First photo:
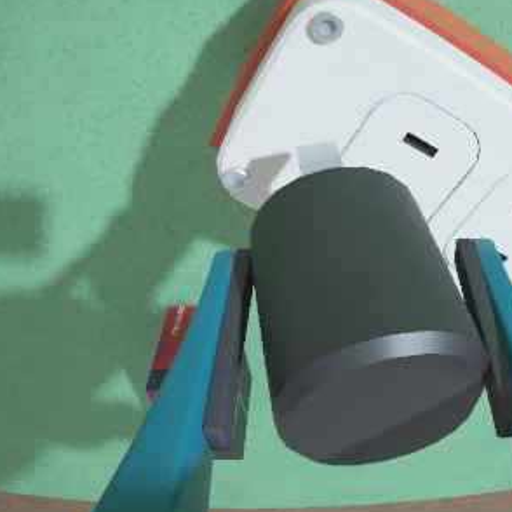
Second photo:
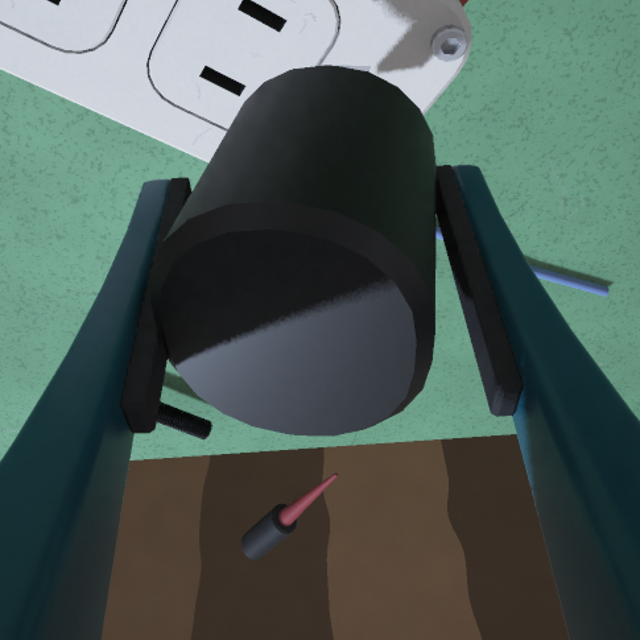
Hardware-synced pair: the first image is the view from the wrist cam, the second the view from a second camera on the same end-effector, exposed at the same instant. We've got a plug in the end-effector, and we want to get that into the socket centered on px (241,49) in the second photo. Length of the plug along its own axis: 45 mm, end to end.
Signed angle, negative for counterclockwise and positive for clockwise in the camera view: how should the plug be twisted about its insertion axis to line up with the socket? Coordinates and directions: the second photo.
34°
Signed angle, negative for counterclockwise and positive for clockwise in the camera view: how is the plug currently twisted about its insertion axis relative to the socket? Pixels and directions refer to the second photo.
-34°
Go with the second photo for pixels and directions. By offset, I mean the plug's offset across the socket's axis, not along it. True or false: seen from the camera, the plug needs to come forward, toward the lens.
True
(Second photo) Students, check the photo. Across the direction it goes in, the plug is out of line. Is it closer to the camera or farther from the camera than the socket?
Farther
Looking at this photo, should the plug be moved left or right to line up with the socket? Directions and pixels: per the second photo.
It should be moved left.
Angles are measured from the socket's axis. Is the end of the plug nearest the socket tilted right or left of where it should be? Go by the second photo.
right
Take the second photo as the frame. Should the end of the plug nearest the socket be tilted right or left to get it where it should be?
left
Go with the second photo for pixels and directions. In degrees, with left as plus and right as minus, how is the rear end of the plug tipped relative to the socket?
+11°
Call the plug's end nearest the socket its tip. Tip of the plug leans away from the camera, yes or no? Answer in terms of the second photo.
Yes
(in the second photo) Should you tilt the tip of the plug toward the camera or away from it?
toward
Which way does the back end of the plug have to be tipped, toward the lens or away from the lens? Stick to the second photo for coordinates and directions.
Away from the lens
